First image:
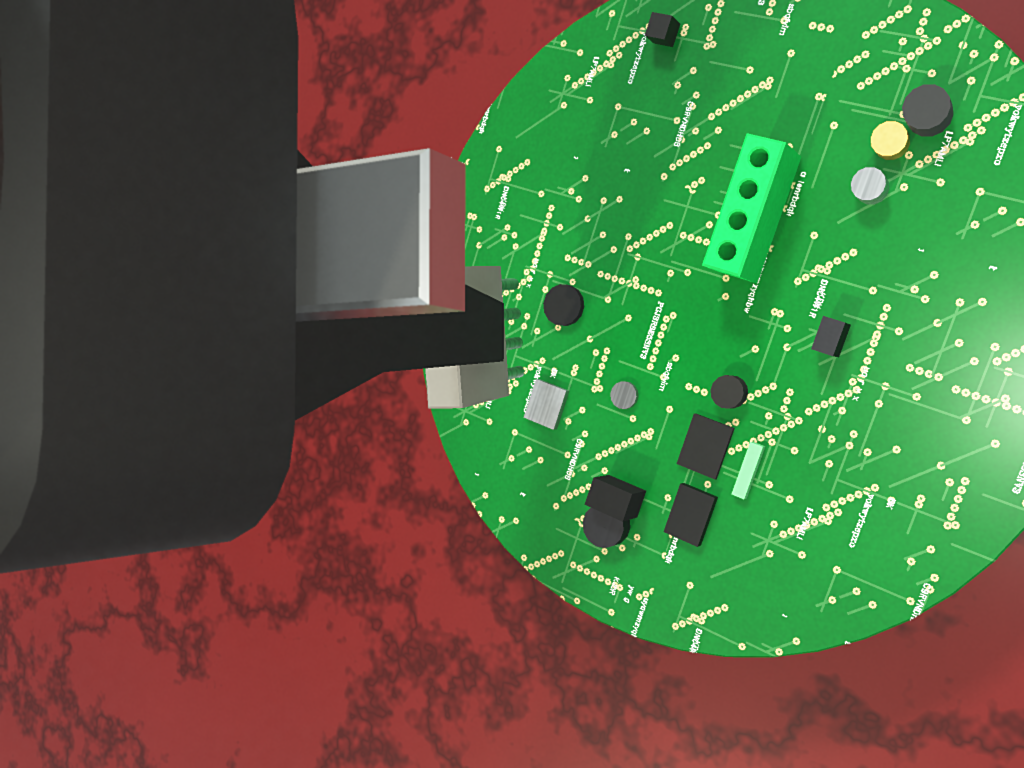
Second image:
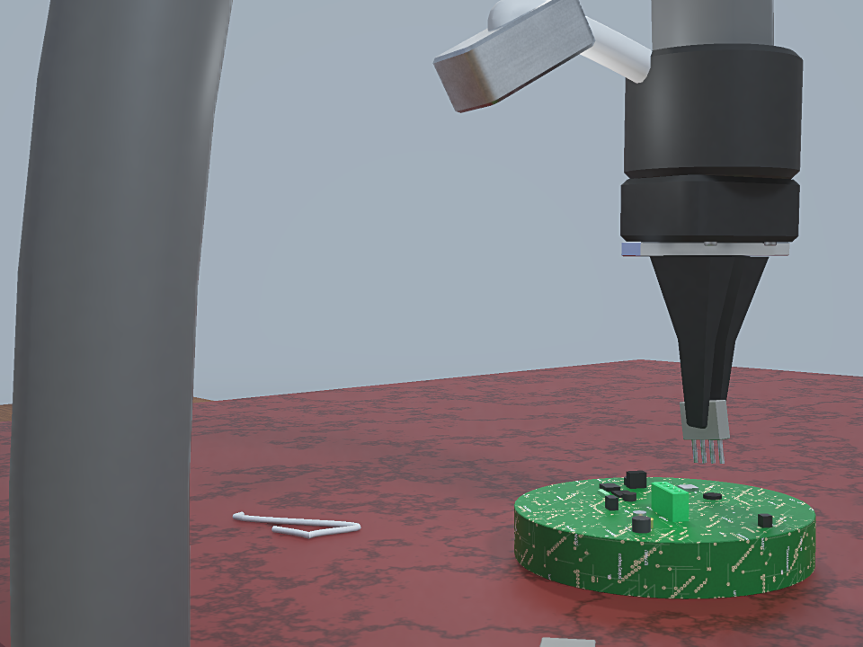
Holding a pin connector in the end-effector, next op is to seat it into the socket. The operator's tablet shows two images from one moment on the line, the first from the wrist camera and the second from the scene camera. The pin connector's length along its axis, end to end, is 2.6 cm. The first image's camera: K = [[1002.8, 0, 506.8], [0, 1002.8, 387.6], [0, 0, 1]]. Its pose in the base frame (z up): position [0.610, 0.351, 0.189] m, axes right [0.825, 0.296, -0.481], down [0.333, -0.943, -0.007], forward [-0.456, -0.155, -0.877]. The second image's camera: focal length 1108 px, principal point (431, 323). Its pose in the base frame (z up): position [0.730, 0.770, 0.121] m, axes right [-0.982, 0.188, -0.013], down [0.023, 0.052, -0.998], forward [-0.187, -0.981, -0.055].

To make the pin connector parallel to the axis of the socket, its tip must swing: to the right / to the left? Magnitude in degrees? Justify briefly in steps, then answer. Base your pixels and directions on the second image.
Tip at (708, 463)
10 mm back along its center line: (706, 439)
If it were straight, that would be at (708, 439)
The difference has a component of 2.5 px to the left
At about 2.43 px/mm, that's 2.5 / 2.43 = 1.0 mm
Its back end leans asin(1.0 / 10) = 6° that way, so its tip points to the right
So: left, 6°

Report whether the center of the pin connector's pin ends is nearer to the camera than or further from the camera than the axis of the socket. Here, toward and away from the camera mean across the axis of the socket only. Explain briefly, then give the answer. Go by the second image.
The second image: tip at (708, 463), socket at (669, 487)
The first image: tip at (516, 328), socket at (742, 204)
Let g be the gap along the axis, d the offset away from the second image's camera, and s the offset to the right in the second image
s ≈ 15.6 mm
In the second image it looks 10.6 mm out along the axis: 0.98 g + 0.2 d = 10.6
In the first image it looks 37.4 mm across the axis (down is positive): 0.99 d - 0.15 s = 37.4
Solving: g = 2.6 mm, d = 40.1 mm
So: further

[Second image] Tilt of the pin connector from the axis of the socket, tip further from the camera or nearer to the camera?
nearer

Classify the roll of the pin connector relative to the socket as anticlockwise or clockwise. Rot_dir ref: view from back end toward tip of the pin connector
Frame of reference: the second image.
anticlockwise
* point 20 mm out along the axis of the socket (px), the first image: (703, 181)
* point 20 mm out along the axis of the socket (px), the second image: (669, 436)
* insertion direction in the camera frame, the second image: [0.01, 1.00, 0.06]
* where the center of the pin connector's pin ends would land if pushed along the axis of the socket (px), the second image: (708, 469)
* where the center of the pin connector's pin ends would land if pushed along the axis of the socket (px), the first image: (524, 328)

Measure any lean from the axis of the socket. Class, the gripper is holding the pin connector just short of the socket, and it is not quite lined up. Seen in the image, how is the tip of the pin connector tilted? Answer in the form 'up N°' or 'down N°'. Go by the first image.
up 6°

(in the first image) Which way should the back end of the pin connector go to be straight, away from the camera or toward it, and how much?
Away from the camera, 4 degrees.

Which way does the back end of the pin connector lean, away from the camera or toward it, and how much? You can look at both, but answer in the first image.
Toward the camera, 4 degrees.

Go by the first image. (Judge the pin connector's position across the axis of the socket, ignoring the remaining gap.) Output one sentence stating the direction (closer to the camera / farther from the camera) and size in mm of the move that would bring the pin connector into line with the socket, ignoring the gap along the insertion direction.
Move it 31.3 mm closer to the camera.

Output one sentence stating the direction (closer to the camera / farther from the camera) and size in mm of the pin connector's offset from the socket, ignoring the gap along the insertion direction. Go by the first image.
The pin connector is 31.3 mm farther from the camera.
